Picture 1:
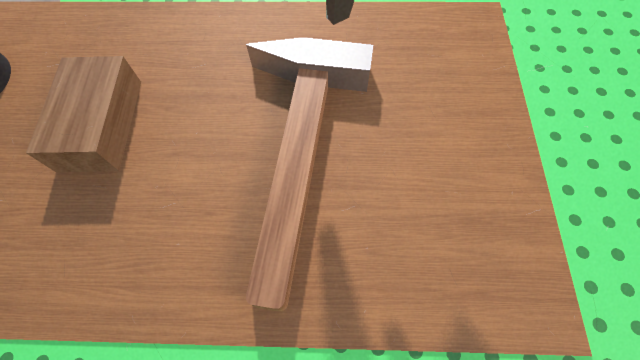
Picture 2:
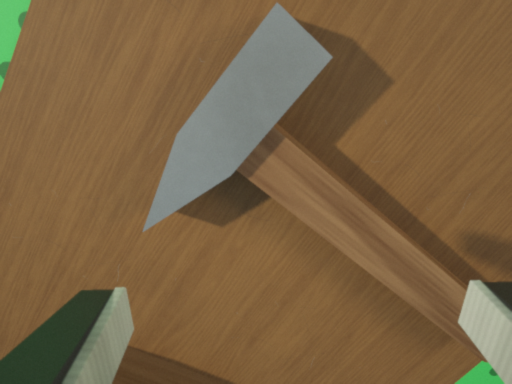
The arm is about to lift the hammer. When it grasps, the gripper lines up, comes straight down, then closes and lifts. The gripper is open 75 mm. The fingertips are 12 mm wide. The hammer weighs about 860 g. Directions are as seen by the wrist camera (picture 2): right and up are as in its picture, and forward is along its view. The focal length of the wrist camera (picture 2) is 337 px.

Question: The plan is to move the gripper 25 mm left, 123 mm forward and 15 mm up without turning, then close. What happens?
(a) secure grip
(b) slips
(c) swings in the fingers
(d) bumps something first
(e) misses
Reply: d

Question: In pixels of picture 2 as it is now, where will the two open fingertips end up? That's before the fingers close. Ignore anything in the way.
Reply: [165, 210] and [292, 208]
